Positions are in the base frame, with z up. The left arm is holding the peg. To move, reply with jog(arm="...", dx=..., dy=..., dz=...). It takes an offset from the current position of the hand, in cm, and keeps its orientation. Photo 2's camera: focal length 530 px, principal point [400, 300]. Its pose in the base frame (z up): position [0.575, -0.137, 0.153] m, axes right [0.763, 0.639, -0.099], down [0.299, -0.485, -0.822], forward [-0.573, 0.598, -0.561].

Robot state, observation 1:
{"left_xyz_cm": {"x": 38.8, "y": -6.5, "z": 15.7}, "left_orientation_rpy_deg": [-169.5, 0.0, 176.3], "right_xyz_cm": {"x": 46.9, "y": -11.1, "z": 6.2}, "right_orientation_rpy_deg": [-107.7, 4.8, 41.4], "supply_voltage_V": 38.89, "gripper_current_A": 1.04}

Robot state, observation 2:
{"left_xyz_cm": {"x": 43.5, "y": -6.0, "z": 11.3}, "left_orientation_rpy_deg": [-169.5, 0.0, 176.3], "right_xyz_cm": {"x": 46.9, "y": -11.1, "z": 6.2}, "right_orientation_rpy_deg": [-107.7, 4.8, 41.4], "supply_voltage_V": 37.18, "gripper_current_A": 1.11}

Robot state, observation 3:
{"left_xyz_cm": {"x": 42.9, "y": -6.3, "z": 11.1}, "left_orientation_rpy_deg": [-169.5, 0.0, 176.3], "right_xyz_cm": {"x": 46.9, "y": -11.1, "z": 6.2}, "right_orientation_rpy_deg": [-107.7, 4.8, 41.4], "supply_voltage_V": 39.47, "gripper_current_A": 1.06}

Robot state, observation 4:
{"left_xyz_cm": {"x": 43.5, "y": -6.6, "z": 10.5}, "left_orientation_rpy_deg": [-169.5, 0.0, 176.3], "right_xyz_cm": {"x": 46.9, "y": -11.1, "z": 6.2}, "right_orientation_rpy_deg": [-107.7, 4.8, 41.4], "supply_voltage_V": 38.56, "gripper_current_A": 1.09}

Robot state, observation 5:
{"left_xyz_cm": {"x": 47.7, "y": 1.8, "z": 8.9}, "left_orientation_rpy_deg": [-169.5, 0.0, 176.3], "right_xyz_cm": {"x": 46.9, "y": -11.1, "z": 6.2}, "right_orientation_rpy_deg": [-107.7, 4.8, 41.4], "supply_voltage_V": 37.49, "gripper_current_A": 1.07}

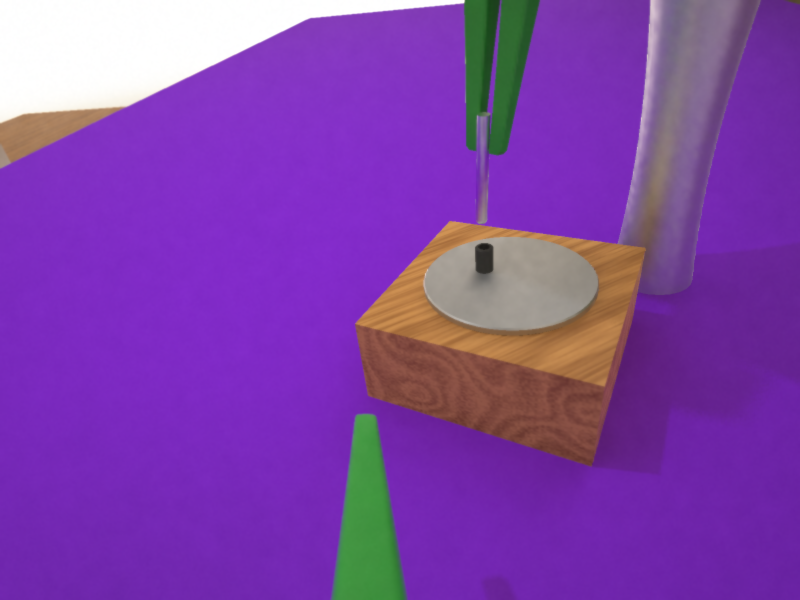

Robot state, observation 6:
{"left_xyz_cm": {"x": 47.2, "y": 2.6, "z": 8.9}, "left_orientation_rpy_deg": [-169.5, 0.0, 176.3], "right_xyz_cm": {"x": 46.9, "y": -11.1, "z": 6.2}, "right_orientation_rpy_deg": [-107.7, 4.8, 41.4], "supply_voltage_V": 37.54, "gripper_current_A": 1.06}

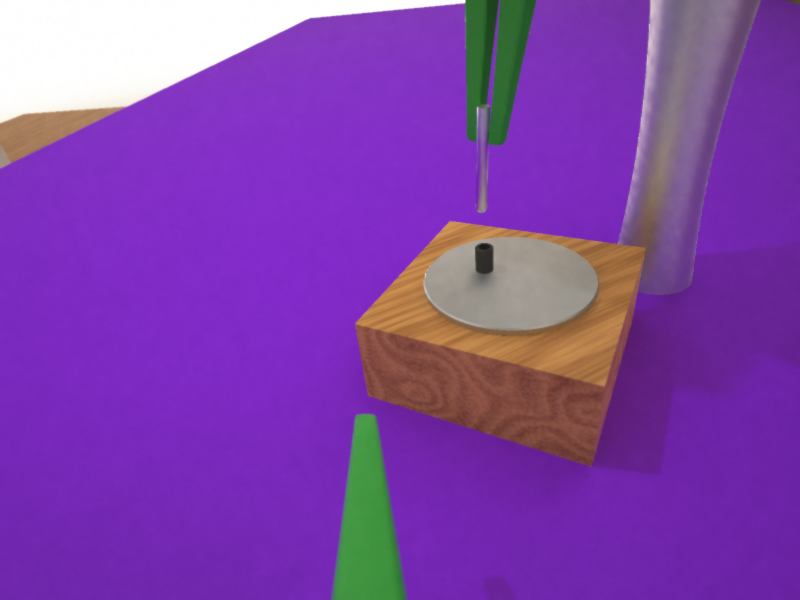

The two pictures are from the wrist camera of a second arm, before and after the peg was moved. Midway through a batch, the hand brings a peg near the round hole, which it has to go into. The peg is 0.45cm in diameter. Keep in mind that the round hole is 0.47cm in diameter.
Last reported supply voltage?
37.54 V

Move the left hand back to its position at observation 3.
jog(arm="left", dx=-4.3, dy=-8.9, dz=2.2)
